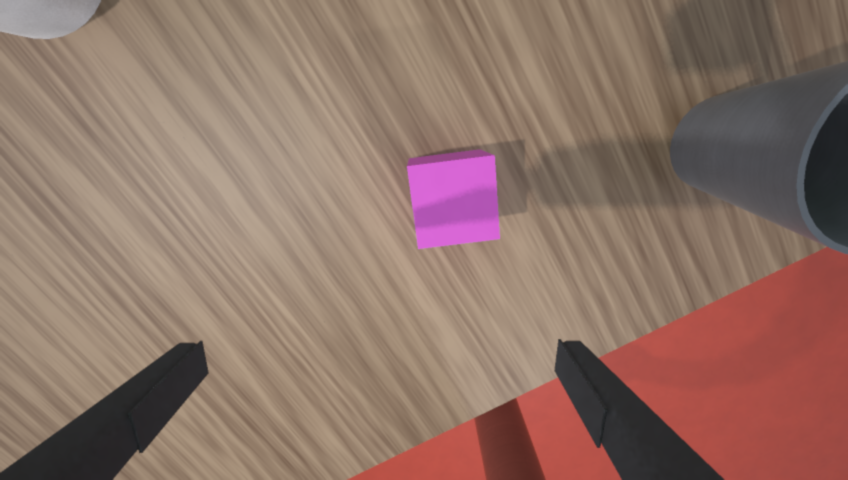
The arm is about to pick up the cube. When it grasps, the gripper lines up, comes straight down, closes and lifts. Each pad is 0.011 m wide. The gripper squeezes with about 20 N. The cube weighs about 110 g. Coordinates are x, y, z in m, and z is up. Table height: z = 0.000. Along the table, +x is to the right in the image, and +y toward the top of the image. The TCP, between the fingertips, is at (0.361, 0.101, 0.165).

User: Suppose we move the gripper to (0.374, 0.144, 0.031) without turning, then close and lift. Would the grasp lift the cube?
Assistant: No
